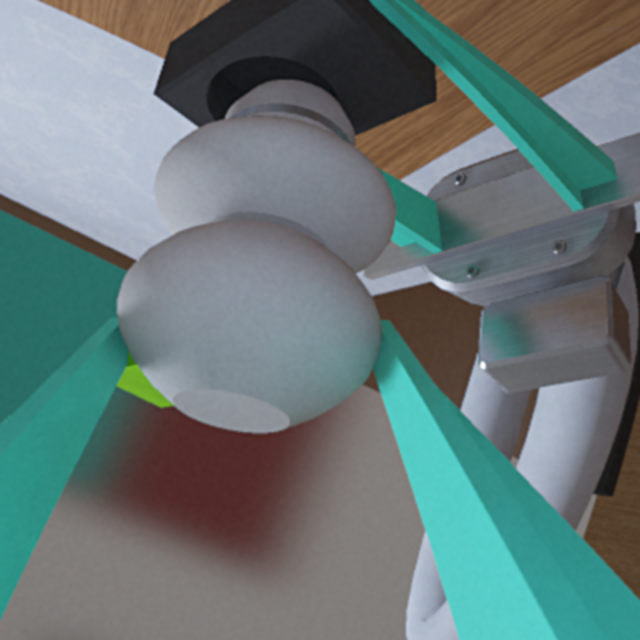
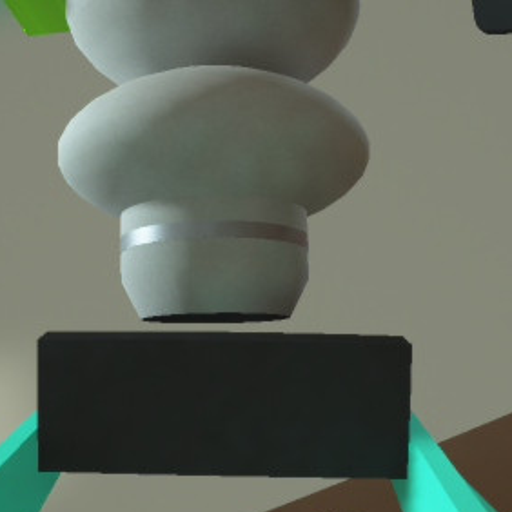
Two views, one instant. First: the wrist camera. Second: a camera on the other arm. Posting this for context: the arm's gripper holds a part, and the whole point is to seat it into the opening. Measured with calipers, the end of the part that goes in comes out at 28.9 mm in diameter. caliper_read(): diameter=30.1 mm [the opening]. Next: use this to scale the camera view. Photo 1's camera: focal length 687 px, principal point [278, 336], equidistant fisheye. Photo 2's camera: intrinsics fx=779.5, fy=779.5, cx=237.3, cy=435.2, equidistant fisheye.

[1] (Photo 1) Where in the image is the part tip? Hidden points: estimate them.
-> [293, 117]
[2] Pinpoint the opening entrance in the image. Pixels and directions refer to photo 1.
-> [272, 105]
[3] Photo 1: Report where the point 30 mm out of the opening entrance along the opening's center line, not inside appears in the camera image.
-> [253, 213]
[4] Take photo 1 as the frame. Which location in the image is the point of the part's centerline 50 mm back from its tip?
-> [251, 314]
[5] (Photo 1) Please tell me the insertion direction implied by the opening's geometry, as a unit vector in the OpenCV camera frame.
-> [0.12, -0.90, 0.42]
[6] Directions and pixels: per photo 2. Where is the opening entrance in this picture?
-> [197, 333]
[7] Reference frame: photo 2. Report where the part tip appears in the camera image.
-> [215, 318]
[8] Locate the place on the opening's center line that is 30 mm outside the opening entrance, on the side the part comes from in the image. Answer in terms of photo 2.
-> [200, 150]
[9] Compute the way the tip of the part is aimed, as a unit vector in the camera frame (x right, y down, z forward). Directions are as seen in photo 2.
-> [0.01, 1.00, 0.08]
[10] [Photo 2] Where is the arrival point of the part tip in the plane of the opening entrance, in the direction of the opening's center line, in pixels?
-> [215, 333]
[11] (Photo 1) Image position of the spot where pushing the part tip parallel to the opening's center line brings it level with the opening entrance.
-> [294, 110]
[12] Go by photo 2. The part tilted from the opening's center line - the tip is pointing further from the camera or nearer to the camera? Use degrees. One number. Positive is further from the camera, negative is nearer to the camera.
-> -2.3
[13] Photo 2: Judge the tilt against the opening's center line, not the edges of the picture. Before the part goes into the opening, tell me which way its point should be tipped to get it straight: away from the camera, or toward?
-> Away
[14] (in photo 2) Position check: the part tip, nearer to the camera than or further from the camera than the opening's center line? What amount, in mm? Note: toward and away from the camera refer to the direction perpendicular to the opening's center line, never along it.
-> nearer, 4 mm
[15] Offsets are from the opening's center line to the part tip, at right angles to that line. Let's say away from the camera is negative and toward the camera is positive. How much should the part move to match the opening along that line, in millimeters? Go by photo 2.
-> -4 mm
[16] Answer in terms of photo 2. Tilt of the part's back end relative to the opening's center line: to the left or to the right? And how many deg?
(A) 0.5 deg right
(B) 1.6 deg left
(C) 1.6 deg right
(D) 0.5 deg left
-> B
